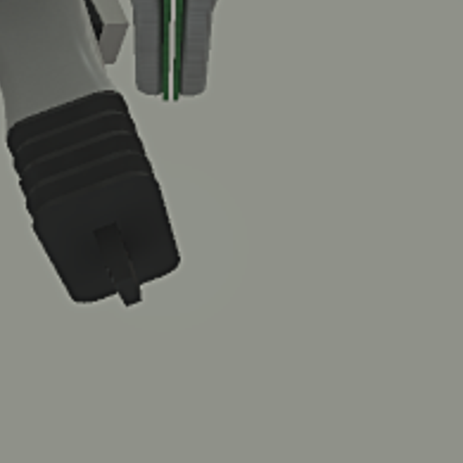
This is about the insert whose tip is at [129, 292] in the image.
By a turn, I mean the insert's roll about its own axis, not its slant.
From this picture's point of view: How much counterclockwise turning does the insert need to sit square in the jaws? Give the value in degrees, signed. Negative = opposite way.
-27
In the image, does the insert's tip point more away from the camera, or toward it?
toward
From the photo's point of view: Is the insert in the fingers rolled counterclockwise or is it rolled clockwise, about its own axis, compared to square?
counterclockwise
